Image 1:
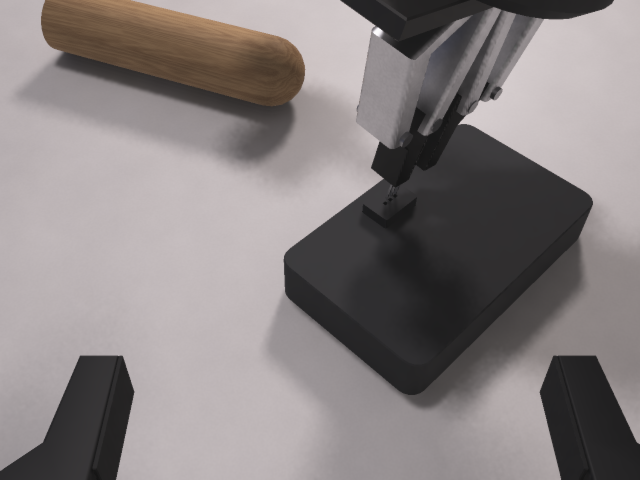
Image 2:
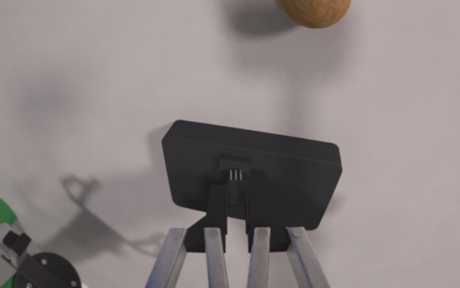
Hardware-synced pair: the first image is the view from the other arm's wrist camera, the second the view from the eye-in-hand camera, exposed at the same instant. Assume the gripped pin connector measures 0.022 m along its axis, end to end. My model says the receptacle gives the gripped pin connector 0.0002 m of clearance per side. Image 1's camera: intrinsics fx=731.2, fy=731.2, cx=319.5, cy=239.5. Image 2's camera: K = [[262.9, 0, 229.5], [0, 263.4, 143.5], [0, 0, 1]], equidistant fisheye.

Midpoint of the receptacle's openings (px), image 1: (390, 199)
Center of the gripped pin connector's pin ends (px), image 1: (390, 195)

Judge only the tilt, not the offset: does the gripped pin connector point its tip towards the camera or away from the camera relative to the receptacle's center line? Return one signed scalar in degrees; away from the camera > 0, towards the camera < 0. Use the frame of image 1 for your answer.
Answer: -6
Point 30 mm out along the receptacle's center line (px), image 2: (220, 213)
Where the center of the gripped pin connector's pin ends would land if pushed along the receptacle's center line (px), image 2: (236, 168)
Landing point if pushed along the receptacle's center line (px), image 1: (390, 197)
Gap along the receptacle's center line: 1 mm

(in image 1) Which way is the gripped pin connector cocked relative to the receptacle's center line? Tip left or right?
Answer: Left

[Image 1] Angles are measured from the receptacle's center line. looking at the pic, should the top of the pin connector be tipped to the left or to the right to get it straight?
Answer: left

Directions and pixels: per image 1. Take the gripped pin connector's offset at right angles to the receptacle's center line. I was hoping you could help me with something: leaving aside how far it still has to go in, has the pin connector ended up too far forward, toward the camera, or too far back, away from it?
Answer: back

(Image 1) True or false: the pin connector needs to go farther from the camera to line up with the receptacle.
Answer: False
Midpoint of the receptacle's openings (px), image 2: (234, 169)
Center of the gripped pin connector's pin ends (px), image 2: (235, 169)
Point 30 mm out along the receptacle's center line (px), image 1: (398, 133)
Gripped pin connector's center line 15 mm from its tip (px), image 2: (236, 193)

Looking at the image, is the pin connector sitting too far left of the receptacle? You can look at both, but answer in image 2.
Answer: No
